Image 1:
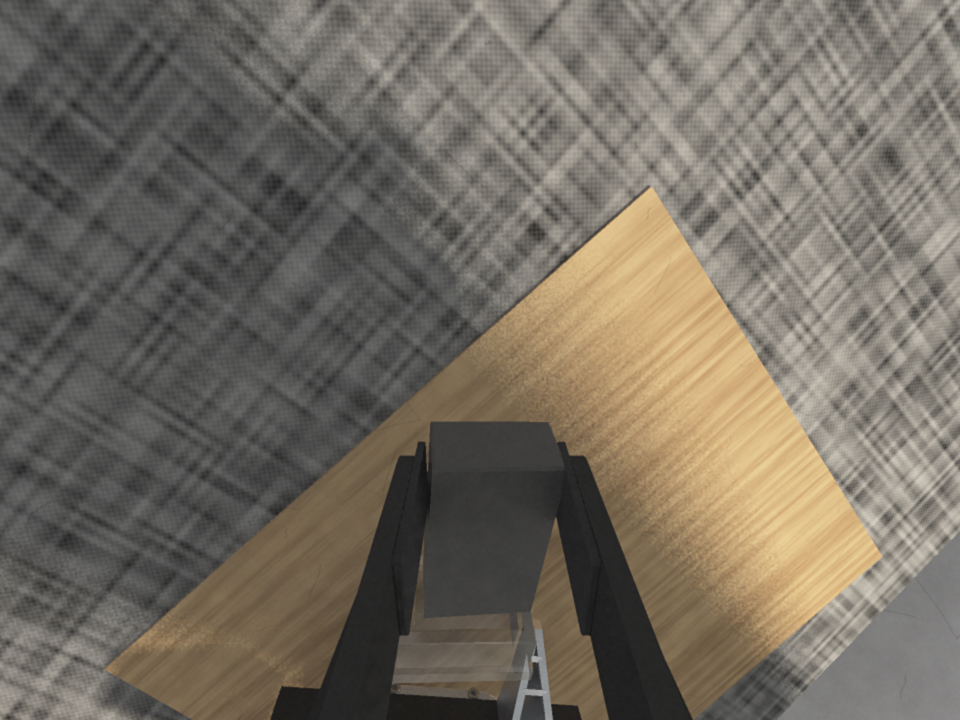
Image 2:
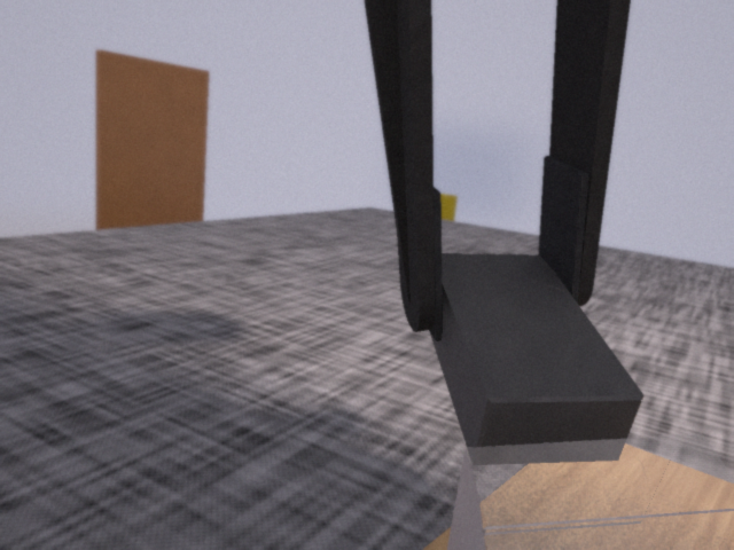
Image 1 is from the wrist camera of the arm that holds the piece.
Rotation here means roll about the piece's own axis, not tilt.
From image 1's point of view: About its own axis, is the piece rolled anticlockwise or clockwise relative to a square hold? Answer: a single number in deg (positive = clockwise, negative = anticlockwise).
-7
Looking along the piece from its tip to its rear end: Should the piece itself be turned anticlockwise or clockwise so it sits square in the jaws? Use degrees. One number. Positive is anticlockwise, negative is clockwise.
7
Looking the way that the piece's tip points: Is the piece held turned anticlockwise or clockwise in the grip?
anticlockwise
